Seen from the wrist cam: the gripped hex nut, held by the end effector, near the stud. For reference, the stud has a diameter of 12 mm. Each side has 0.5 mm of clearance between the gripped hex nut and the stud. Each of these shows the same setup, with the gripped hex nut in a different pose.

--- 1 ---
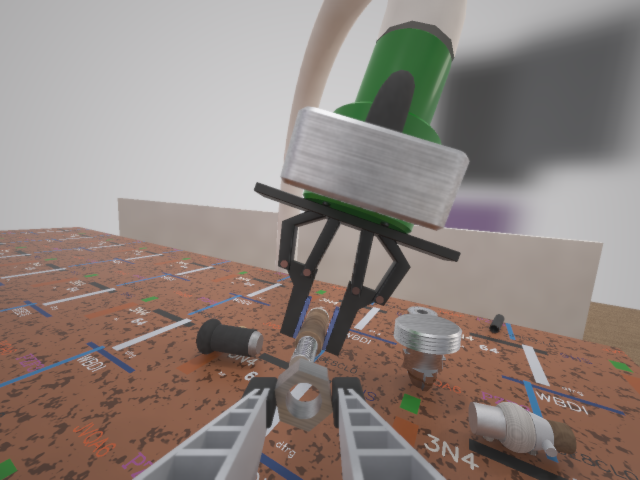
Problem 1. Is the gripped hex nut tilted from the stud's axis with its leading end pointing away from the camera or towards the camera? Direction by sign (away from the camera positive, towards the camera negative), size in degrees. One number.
+4
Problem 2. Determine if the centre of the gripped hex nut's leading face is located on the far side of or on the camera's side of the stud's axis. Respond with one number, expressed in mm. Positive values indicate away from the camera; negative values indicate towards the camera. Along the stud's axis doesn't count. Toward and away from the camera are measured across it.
-8.6
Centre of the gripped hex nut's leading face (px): (305, 385)

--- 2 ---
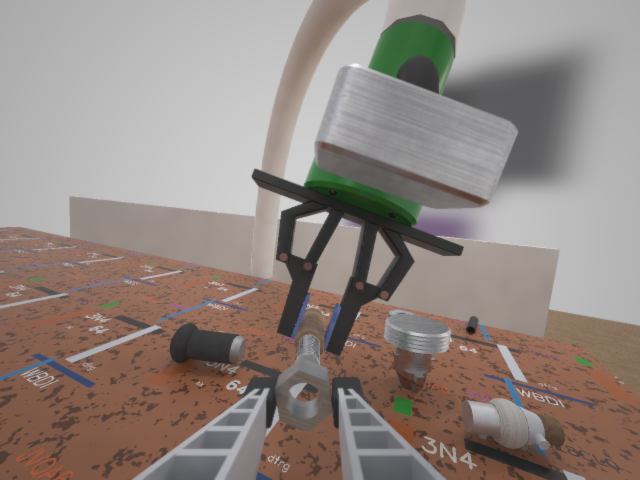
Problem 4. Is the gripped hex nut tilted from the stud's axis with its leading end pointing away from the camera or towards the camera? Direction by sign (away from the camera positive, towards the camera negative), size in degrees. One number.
0
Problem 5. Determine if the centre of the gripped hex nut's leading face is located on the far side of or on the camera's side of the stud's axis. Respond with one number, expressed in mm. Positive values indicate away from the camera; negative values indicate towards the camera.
0.0
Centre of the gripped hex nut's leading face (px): (305, 385)

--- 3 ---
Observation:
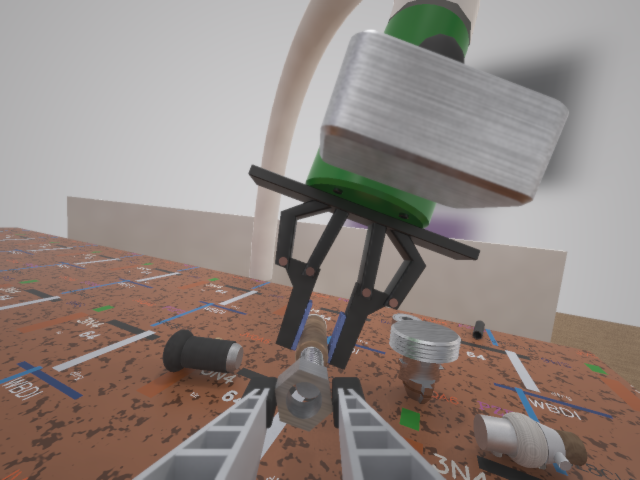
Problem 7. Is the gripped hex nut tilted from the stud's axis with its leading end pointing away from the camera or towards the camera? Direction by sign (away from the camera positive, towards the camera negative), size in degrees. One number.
+2
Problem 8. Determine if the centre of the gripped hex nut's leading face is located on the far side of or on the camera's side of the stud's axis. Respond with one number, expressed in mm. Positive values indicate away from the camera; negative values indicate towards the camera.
-1.1
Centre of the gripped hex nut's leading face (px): (304, 385)

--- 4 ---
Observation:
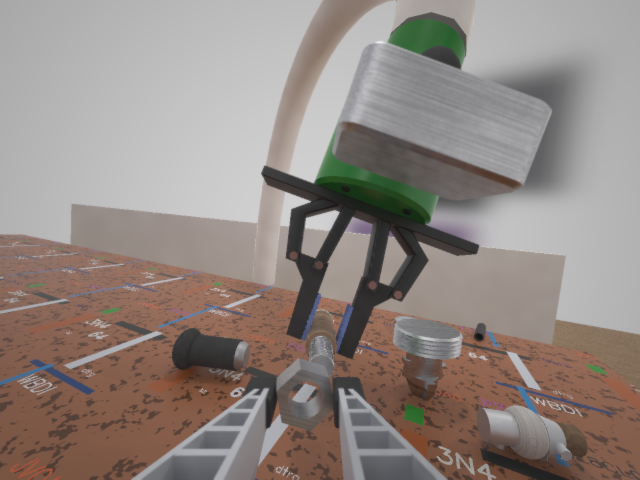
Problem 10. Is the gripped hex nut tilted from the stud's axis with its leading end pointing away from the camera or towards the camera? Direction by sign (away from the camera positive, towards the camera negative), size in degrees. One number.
+1
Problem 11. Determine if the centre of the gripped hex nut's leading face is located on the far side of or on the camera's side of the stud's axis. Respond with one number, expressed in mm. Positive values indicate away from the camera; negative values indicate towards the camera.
+3.1
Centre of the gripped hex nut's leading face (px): (303, 385)

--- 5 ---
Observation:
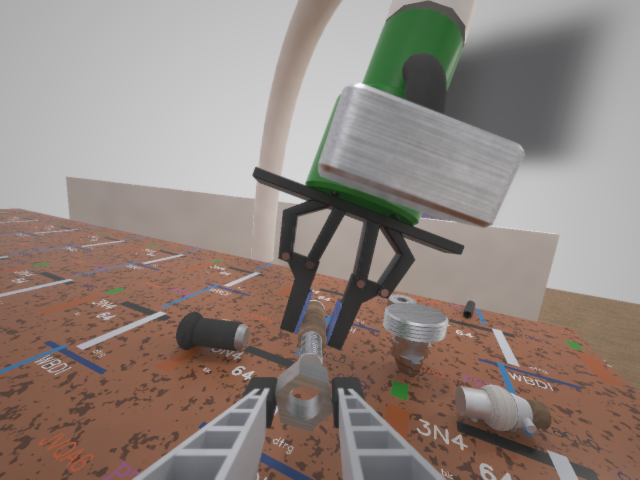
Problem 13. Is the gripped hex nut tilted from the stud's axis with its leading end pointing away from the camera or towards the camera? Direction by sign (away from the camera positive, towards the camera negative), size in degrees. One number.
0
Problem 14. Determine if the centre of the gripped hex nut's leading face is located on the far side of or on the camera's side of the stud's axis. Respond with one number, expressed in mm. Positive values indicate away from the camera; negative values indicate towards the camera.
-3.9
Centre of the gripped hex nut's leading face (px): (304, 384)

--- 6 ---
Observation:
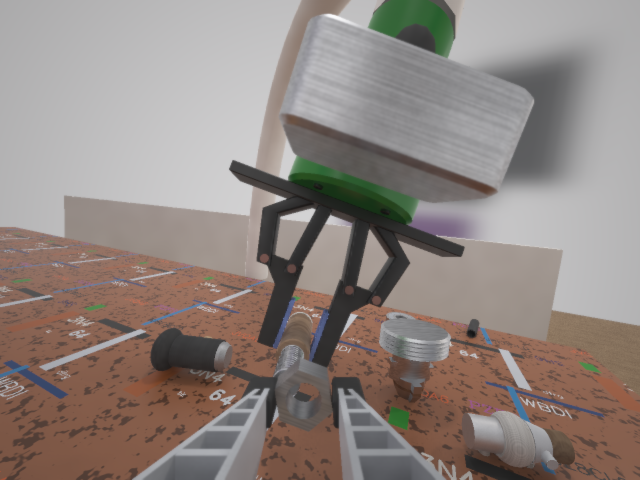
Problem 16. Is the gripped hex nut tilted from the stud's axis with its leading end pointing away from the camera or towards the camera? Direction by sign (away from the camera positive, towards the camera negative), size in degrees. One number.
0
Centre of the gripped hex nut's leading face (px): (305, 385)
